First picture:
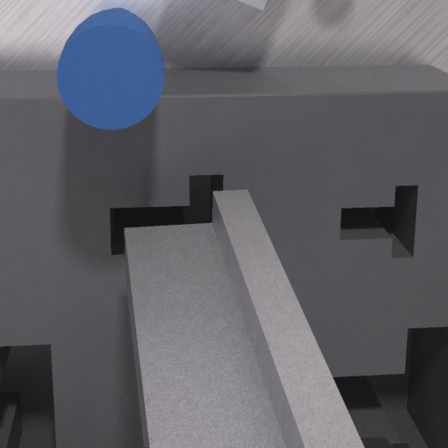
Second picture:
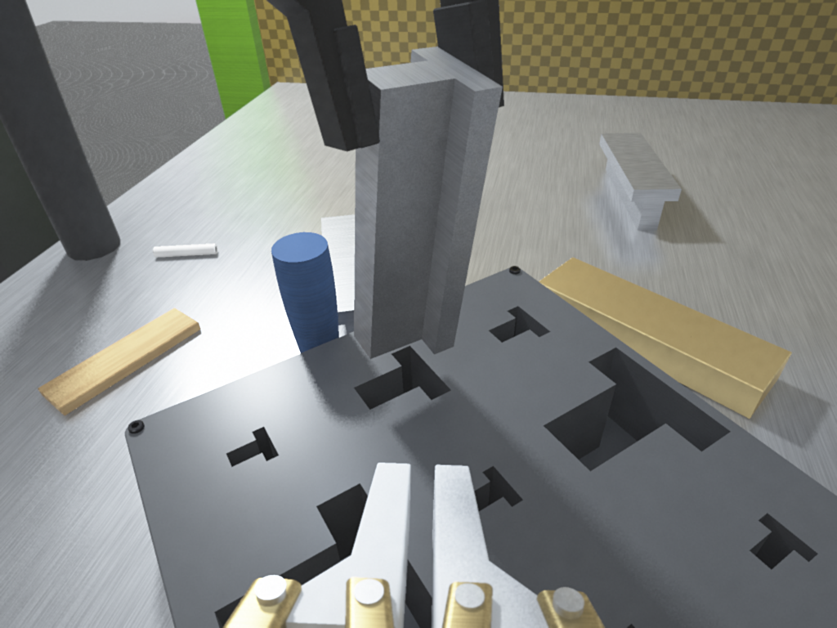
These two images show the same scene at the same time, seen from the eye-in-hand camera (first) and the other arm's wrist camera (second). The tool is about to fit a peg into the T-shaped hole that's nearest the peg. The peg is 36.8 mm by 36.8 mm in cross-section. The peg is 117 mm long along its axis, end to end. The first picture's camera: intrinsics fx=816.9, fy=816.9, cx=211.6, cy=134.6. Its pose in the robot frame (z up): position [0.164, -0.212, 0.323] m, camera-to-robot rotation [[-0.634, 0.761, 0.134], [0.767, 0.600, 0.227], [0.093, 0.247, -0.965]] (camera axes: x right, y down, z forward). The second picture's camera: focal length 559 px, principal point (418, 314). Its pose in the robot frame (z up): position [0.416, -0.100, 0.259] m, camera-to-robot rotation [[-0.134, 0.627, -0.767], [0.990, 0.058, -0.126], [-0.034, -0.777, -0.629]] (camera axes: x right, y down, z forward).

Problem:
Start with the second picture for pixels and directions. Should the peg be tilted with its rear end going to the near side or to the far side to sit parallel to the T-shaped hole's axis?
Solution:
Far side
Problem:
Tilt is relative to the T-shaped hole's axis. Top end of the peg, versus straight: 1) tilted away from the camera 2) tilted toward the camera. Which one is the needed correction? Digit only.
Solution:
1
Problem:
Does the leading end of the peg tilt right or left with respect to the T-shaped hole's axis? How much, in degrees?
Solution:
Left, 6.5°
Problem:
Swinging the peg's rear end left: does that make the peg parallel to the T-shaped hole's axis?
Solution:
Yes
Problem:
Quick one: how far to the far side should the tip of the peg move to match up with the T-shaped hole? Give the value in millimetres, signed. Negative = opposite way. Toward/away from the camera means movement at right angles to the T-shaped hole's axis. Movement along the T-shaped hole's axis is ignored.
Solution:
-5.6
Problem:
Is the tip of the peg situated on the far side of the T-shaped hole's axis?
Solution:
Yes
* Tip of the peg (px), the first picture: (185, 247)
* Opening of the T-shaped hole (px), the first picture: (167, 229)
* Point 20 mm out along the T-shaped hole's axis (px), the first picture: (169, 253)
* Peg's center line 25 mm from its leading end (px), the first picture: (197, 292)
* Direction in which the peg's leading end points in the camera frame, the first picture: [-0.15, -0.37, 0.92]
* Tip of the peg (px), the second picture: (397, 333)
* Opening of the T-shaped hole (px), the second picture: (396, 382)
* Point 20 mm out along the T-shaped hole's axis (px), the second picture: (394, 351)
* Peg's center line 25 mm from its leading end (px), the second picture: (401, 292)
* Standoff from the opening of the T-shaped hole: 25.5 mm
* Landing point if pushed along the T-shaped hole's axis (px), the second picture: (400, 373)
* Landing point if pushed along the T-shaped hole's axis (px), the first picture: (181, 218)
